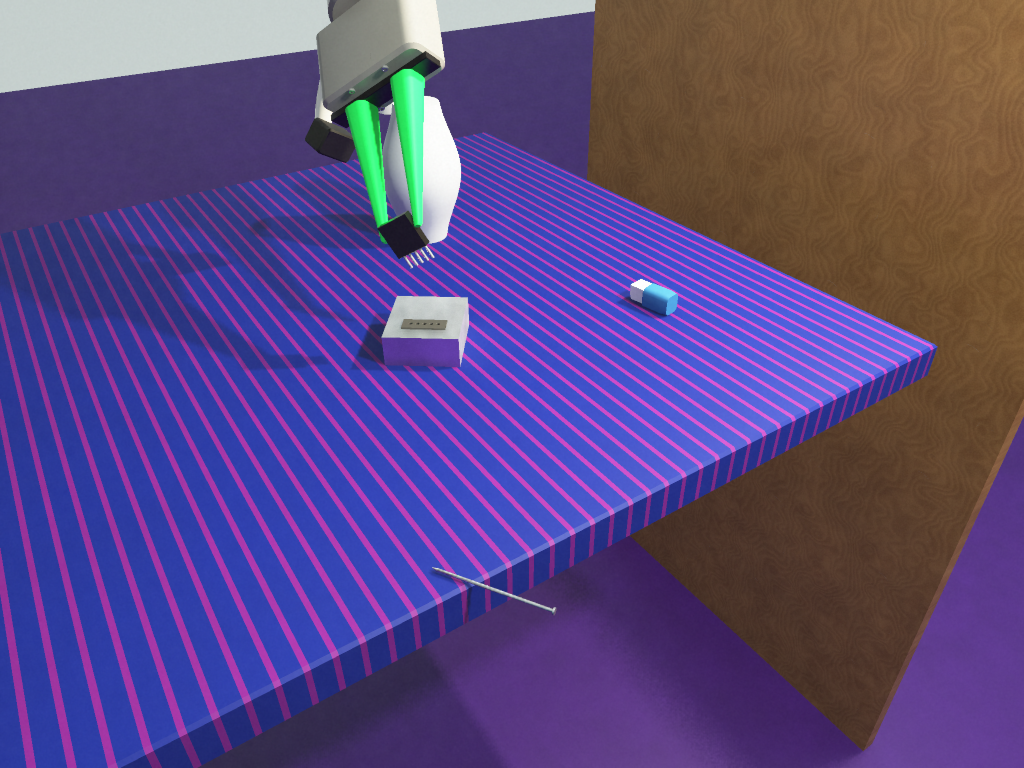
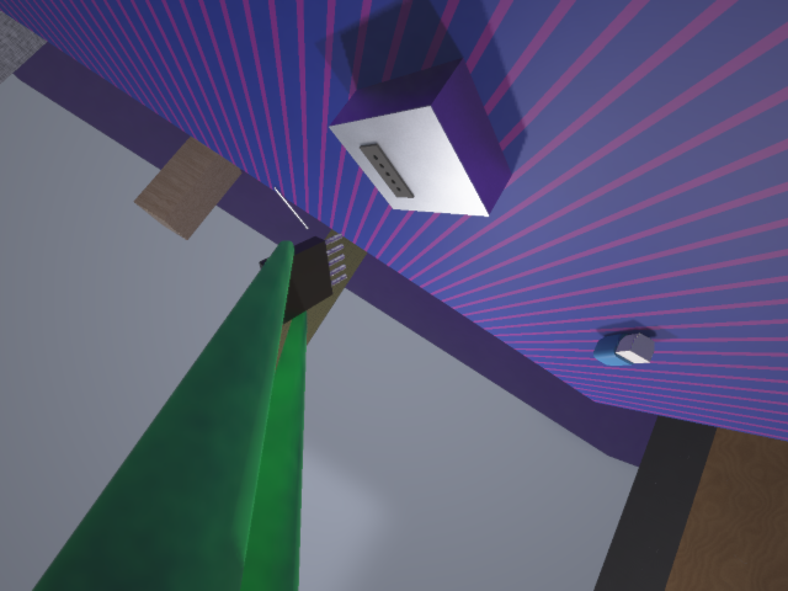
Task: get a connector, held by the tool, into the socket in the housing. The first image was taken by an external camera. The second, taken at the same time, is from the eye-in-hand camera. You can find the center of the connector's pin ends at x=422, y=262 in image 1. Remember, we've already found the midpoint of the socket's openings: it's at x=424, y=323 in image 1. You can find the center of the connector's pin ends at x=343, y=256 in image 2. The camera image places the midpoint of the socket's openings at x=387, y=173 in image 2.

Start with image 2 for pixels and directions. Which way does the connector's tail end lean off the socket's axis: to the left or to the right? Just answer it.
left

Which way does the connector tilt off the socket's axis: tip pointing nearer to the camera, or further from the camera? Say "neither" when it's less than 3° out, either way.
further

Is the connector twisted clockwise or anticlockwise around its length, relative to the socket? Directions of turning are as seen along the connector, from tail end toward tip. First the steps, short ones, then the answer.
Across its tip, its midline runs from x=340, y=233 to x=345, y=277
Matched to the socket, that would run from x=336, y=232 to x=350, y=279
So it's rolled about 15° clockwise
=> clockwise

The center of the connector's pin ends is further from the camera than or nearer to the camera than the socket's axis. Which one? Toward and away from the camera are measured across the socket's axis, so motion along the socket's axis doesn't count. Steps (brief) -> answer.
Image 2: tip at x=343, y=256, socket at x=387, y=173
Image 1: tip at x=422, y=262, socket at x=424, y=323
Let g be the gap along the axis, d the offset away from image 2's camera, and s the offset to the right in image 2
s ≈ 4.3 mm
In image 2 it looks 38.9 mm out along the axis: 0.88 g + 0.48 d - 0.01 s = 38.9
In image 1 it looks 42.9 mm out along the axis: 0.86 g - 0.47 d + 0.18 s = 42.9
Solving: g = 46.6 mm, d = -4.3 mm
=> nearer
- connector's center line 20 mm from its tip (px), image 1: x=406, y=239
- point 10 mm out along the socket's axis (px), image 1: x=423, y=311
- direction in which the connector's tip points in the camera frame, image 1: [0.52, 0.76, 0.40]
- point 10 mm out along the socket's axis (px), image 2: x=376, y=190
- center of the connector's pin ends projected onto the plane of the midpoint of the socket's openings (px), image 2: x=397, y=175
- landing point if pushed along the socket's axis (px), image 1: x=427, y=319
